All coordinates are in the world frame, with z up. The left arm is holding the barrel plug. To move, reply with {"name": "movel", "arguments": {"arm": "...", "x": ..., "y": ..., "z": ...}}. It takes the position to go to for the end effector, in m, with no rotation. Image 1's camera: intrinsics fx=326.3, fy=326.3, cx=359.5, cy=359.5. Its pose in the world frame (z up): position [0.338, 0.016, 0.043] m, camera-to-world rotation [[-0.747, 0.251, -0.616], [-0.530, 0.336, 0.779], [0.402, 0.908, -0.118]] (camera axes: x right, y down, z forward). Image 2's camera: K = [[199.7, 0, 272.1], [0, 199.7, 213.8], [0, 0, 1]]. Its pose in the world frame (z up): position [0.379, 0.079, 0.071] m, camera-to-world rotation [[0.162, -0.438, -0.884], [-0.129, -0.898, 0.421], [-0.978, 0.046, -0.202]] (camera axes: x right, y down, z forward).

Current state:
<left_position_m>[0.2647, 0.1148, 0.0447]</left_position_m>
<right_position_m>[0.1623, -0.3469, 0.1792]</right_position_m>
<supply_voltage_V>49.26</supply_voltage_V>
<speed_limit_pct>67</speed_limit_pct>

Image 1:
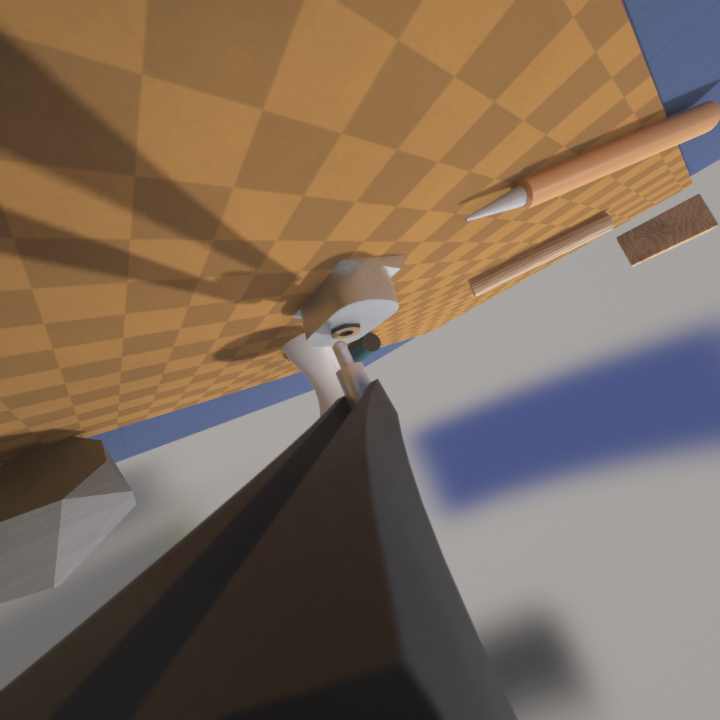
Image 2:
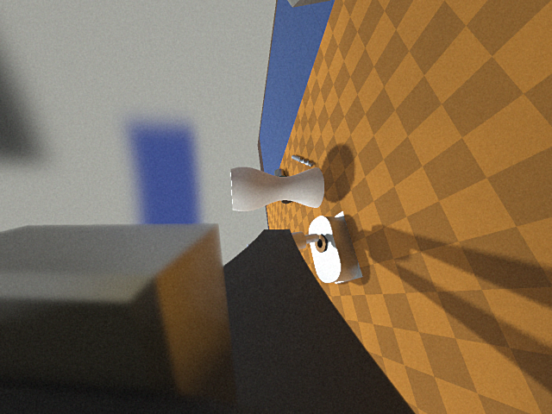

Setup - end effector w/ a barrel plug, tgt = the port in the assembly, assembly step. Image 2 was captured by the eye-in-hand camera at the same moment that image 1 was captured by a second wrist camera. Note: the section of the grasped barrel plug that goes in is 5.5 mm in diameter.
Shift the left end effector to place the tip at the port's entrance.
{"name": "movel", "arguments": {"arm": "left", "x": 0.2618, "y": 0.1114, "z": 0.0427}}
